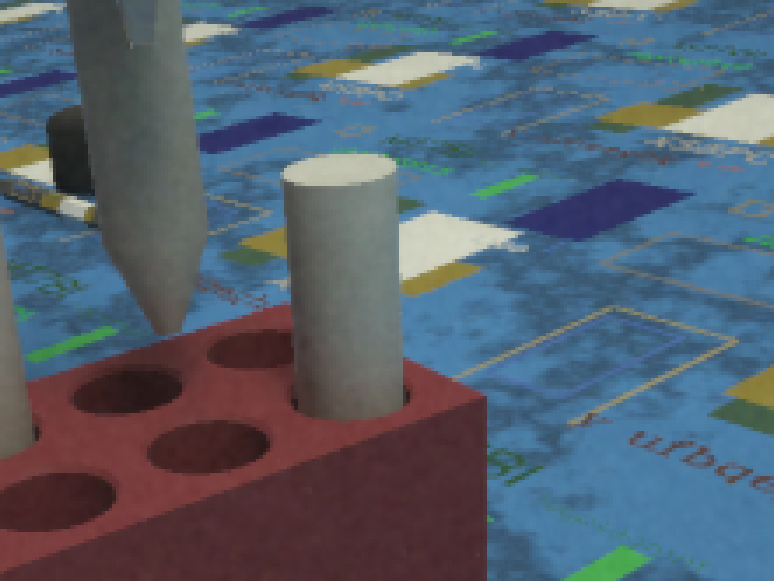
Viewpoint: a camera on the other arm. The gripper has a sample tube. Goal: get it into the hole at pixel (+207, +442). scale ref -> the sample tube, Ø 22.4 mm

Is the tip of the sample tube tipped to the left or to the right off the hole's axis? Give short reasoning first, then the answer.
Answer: Tip at (168, 331)
50 mm back along its center line: (135, 91)
If it were straight, that would be at (143, 95)
The difference has a component of 8.0 px to the left
At about 5.04 px/mm, that's 8.0 / 5.04 = 1.6 mm
Its upper end leans asin(1.6 / 50) = 2° that way, so its tip points to the right
Answer: Right
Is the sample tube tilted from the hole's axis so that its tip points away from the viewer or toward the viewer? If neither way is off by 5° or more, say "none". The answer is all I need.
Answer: Toward
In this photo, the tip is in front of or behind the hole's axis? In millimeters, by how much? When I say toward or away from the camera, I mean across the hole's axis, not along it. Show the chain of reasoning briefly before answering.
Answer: Tip at (168, 331), hole at (207, 442)
Gap along the axis ≈ 15.3 mm
Pushed straight in, it lands at (176, 397)
Its miss has a component of 48.0 px away from the viewer
Scale that way ≈ 2.04 px/mm
Offset = 48.0 / 2.04 = 23.5 mm
Answer: Behind, 23.5 mm
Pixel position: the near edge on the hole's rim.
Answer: (210, 470)
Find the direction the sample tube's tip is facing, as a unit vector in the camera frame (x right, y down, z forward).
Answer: [0.14, 0.94, 0.30]
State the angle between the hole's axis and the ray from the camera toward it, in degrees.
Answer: 64°
